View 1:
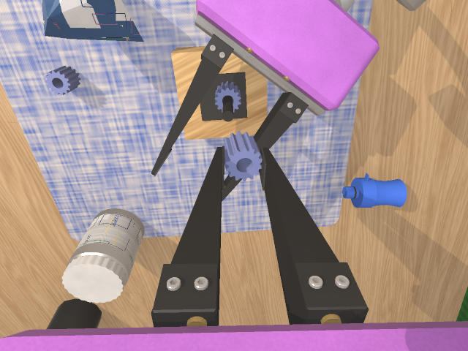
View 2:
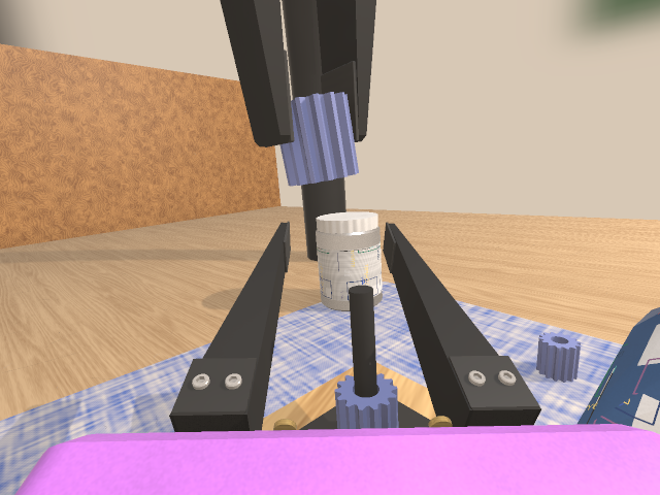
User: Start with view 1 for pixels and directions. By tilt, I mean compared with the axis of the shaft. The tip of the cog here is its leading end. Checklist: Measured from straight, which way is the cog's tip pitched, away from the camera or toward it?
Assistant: The tip is pitched 2° toward the camera.

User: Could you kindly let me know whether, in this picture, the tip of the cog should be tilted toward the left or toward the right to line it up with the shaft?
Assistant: The tip should be tilted toward the right.

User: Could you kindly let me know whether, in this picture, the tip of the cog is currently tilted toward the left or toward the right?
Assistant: The tip is tilted toward the left.

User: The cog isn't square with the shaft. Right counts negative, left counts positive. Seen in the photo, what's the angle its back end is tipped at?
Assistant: -6°

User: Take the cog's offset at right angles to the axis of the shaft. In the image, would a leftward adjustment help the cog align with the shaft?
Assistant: Yes

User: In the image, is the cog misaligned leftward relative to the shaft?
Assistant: No

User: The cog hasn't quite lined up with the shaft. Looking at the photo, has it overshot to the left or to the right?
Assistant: It has overshot to the right.

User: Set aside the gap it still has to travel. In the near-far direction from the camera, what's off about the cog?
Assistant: It's too far from the camera.

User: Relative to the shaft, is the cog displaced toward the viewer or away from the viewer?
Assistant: Away from the viewer

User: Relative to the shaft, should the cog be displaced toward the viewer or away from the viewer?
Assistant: Toward the viewer
